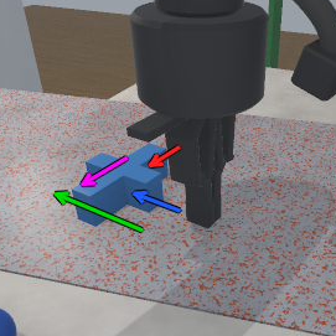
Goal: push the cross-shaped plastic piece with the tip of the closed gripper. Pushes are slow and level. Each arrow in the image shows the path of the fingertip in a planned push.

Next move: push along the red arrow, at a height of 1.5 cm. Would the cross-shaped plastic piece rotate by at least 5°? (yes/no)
no
